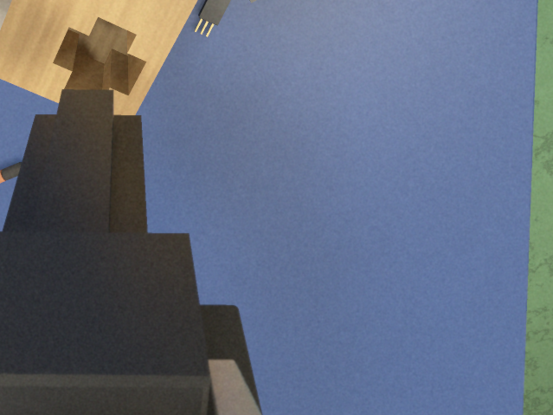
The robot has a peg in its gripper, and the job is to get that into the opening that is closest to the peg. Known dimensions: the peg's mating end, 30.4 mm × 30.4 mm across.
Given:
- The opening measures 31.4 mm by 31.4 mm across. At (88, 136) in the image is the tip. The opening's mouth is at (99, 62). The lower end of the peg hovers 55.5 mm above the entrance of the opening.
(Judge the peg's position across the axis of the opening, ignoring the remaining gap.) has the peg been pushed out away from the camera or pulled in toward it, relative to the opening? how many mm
pushed out away from the camera, 1 mm

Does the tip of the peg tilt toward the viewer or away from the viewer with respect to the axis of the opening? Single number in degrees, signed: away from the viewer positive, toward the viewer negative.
0.0

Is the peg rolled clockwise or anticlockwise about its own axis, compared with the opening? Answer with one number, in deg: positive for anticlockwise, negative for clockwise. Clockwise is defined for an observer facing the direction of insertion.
25.0

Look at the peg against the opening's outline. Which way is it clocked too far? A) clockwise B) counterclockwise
B

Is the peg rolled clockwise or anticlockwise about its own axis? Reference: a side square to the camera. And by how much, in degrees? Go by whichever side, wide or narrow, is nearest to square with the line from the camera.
anticlockwise, 6.3 deg
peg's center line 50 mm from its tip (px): (77, 247)
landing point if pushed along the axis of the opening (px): (96, 64)
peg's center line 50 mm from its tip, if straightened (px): (77, 247)
